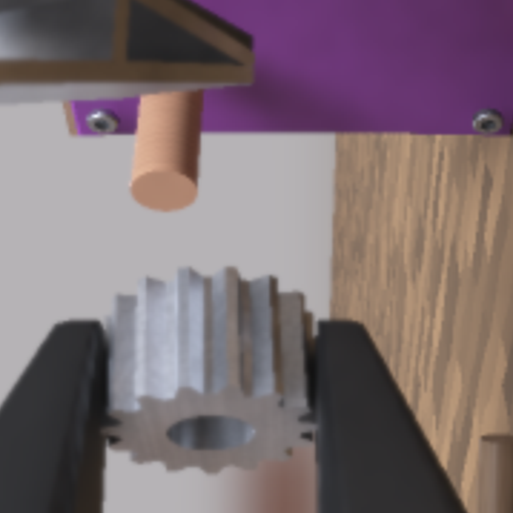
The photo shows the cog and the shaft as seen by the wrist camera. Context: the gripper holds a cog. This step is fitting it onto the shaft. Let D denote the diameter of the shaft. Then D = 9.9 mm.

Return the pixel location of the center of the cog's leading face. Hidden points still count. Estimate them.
(208, 321)
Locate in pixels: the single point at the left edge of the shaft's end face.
(130, 189)
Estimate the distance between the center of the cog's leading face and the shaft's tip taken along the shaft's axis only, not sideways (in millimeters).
29 mm
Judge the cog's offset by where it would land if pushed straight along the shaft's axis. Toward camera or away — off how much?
12 mm toward the camera.
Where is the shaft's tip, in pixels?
(163, 191)
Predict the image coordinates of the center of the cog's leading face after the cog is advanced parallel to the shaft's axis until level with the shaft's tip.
(217, 141)
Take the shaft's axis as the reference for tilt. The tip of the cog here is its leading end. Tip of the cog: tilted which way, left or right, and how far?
2.9° to the left
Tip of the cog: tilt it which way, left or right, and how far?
2.9° to the right
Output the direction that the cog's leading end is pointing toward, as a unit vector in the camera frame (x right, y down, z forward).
[-0.05, -0.90, 0.44]
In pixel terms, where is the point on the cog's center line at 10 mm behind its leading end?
(209, 395)
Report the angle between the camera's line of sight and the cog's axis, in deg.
60.6°
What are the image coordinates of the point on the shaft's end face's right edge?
(197, 193)
